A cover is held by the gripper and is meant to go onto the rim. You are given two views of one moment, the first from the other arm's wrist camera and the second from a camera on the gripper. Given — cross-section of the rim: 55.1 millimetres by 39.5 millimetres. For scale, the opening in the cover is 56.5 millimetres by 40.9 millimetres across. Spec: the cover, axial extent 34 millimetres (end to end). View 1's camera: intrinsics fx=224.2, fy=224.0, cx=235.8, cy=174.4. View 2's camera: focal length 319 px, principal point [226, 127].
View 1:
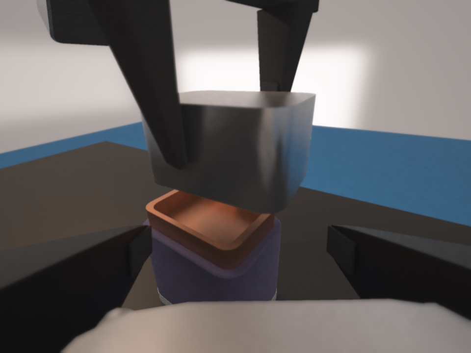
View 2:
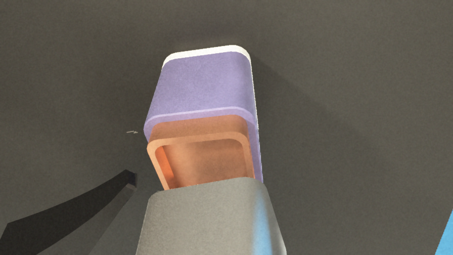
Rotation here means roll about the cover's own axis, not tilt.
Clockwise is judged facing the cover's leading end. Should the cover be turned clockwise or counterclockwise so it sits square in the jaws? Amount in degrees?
counterclockwise, 17°
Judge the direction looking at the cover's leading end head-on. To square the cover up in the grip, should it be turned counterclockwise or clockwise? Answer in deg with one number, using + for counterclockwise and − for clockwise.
17
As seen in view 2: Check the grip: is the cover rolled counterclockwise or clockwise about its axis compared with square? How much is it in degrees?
counterclockwise, 17°
